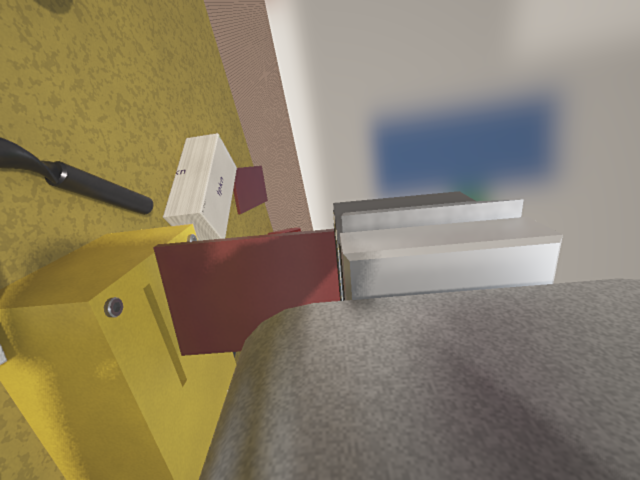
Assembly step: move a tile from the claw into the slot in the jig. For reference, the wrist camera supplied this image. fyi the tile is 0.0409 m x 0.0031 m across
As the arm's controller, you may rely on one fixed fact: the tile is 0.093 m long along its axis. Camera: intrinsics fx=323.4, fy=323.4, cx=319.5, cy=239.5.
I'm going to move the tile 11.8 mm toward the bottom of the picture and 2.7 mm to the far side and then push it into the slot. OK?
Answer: Not yet. Tilt the tile's tail end 5.8° to the near side, pivoting on its tip. Roll it 4.8° counterclockwise, as seen from its tail end. Then make that move, and guide it straight in.
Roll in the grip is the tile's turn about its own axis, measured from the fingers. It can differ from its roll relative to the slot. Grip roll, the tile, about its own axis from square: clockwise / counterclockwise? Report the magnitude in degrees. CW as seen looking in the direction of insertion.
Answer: 4.8° clockwise
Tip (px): (169, 302)
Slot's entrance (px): (167, 338)
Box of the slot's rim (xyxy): [143, 283, 187, 387]
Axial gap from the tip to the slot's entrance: 2.4 mm
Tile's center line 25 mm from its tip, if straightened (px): (239, 296)
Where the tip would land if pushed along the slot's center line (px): (163, 303)
